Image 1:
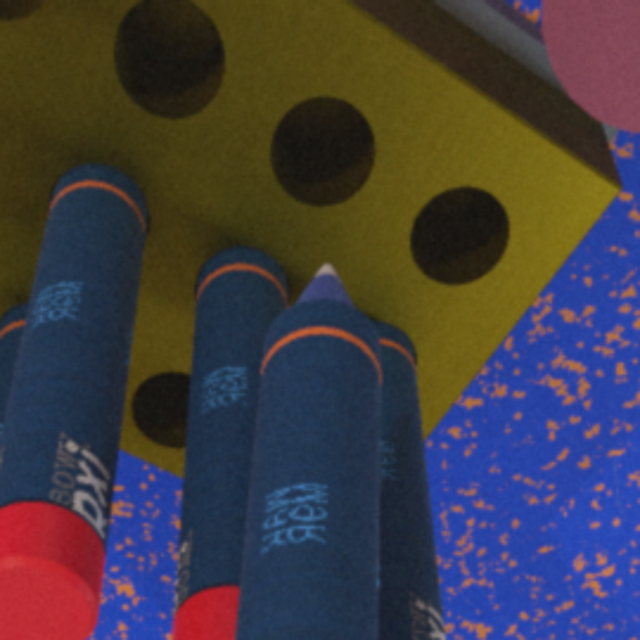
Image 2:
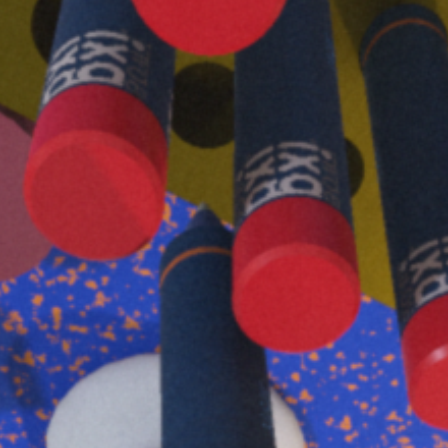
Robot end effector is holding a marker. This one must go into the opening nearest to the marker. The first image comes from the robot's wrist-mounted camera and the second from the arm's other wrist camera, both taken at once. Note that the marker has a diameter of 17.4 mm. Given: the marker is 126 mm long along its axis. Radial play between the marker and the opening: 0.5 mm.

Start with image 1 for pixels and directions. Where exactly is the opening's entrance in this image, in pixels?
(322, 153)
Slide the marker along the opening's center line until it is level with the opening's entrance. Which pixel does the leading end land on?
(322, 153)
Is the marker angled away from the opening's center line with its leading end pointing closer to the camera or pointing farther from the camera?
closer
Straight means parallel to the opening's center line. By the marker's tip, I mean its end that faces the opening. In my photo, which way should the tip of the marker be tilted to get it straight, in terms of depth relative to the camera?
Away from the camera
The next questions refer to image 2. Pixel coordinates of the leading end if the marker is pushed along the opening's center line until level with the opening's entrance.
(207, 106)
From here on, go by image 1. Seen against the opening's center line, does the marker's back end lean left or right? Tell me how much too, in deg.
3.2° left
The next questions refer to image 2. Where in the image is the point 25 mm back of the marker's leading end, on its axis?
(208, 281)
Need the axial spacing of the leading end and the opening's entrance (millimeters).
37.8
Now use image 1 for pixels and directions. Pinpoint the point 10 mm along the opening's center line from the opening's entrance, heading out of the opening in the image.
(324, 181)
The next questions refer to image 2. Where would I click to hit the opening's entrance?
(207, 106)
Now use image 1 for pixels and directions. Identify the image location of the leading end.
(327, 269)
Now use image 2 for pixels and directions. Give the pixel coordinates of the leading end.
(203, 207)
